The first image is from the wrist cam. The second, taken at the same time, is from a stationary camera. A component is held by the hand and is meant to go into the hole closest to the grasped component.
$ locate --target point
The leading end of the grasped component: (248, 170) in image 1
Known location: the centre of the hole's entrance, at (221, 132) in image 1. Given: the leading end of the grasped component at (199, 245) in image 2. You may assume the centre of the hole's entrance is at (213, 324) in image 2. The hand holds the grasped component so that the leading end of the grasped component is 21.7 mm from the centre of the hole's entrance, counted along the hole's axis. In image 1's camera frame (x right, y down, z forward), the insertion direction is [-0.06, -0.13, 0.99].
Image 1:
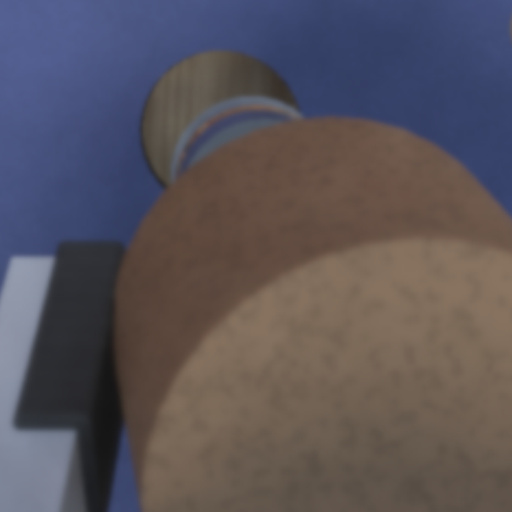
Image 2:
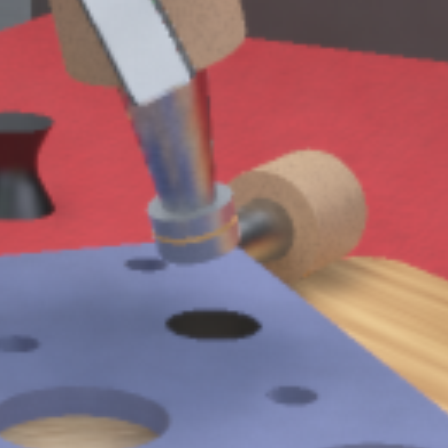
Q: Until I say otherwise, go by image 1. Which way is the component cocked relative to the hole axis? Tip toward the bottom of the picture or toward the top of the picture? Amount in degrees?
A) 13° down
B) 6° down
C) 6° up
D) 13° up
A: D
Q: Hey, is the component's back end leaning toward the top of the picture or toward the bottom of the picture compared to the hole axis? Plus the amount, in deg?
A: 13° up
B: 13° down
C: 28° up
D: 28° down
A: B
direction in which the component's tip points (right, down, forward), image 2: [0.21, 0.91, 0.37]
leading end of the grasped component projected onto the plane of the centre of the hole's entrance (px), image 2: (197, 329)
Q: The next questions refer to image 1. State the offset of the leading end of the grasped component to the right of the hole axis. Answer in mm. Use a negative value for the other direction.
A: +3.7
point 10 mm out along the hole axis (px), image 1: (220, 135)
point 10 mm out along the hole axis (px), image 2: (214, 286)
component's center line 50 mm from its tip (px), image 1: (316, 309)
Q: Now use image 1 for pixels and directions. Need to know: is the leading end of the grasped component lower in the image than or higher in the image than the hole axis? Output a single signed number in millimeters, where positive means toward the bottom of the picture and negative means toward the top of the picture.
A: +4.1
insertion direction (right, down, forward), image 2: [-0.02, 0.97, 0.24]
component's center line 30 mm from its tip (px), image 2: (174, 134)
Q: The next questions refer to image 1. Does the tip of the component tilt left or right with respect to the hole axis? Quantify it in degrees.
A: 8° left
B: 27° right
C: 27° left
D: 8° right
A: A
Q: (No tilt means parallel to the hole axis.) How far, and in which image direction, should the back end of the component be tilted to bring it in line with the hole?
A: 8° to the left
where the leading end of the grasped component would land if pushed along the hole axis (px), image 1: (247, 160)
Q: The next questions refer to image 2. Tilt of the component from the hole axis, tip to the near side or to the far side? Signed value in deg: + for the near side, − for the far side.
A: -9
